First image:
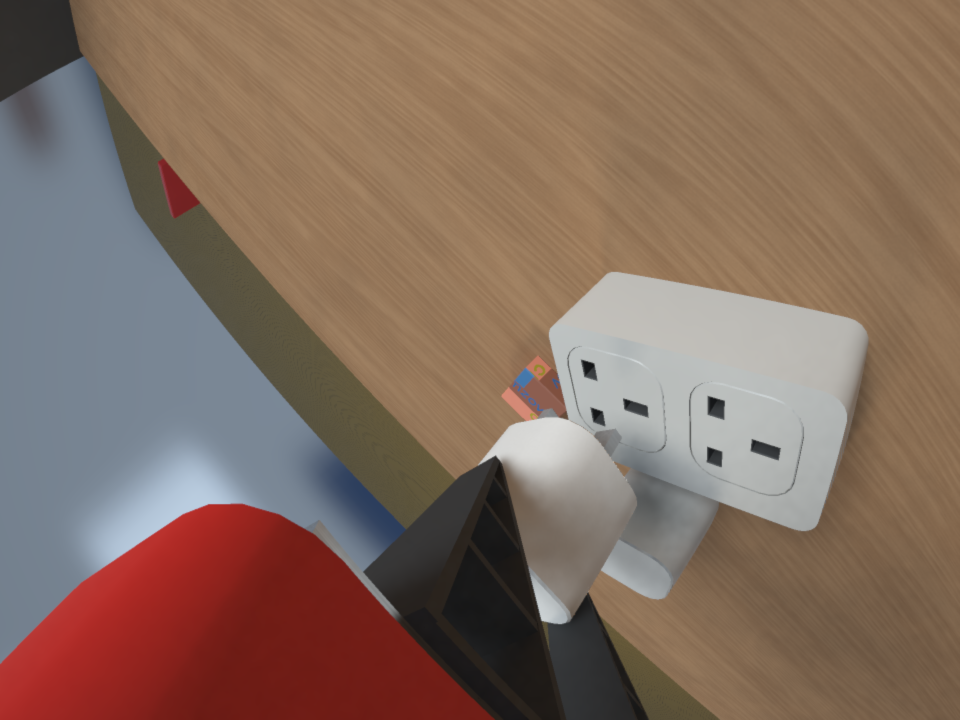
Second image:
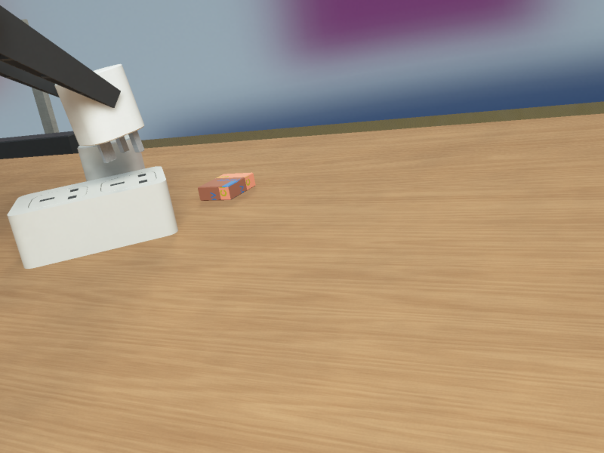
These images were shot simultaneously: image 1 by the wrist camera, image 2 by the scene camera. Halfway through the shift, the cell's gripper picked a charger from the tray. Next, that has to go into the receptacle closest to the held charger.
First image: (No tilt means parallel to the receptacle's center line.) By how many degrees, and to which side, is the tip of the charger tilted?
5.4° to the left
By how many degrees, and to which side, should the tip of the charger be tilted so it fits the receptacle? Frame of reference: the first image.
5.4° to the right
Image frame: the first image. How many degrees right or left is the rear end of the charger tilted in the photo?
5.4° right.
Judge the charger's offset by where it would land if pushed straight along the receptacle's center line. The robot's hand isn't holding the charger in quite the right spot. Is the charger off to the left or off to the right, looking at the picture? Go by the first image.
It's off to the right.
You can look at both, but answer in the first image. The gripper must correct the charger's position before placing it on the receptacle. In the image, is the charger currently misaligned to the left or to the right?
To the right
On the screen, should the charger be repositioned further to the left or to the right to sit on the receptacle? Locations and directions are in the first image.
It should be repositioned further to the left.
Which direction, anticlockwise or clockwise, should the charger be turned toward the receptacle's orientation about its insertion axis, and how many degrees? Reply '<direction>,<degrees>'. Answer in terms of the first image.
clockwise,26.9
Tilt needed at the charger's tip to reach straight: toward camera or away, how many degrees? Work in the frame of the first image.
Toward, 4.1°
